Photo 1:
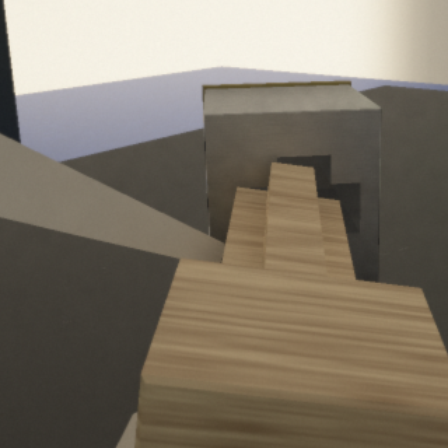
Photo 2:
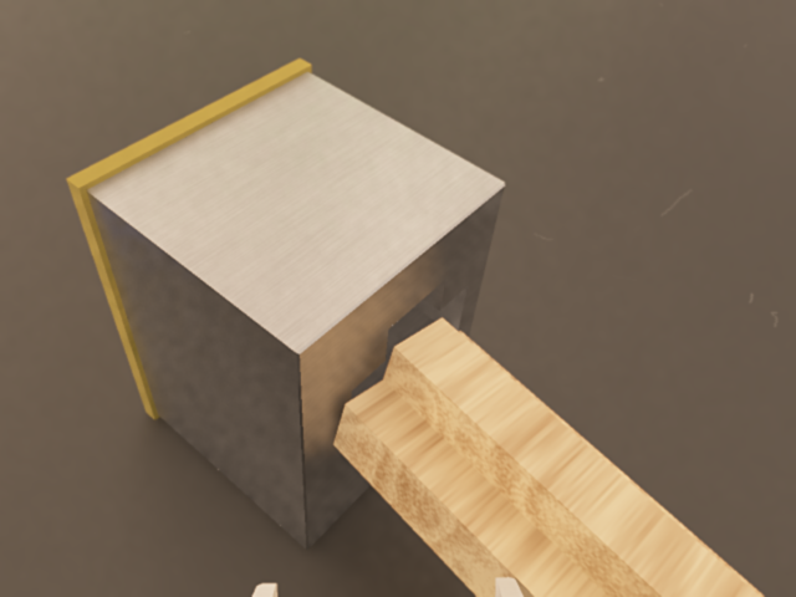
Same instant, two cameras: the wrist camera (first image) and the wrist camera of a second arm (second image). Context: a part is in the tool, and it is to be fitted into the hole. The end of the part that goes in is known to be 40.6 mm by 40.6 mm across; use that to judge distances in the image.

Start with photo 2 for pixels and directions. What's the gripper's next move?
Swing the part's tail end 7° up in the image, pivoting on its tip. Twist it 9° counterclockwise, as seen from its tail end. Shift the part 6.7 mm up in the image and 4.8 mm farther from the camera. Then guide it straight in.
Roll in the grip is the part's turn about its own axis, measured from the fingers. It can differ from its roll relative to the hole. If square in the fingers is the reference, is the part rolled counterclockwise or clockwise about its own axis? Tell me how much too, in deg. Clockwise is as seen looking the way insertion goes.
clockwise, 9°
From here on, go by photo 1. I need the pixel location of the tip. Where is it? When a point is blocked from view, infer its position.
(285, 212)
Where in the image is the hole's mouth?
(304, 210)
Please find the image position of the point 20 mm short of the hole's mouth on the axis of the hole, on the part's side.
(311, 228)
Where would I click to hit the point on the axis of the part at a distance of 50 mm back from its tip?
(285, 271)
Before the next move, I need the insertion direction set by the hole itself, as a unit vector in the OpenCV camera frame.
[-0.12, -0.24, 0.96]
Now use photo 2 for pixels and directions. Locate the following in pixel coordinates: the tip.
(399, 385)
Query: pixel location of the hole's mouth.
(409, 360)
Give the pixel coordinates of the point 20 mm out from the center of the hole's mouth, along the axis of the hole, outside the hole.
(471, 405)
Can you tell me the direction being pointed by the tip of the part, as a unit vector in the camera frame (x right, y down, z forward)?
[-0.69, -0.61, 0.39]
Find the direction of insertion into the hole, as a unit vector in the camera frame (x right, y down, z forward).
[-0.76, -0.52, 0.38]
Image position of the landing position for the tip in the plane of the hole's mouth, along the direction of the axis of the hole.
(389, 378)
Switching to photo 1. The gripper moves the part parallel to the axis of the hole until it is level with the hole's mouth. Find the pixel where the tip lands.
(284, 210)
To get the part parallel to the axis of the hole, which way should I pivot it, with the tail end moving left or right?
right
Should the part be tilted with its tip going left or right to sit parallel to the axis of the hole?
left
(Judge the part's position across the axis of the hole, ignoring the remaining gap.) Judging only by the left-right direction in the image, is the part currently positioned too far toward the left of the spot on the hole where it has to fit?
Yes
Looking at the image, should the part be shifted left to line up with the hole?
No
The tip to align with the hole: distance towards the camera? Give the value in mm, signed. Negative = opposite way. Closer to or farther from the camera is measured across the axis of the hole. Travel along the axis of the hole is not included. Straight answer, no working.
-3.2
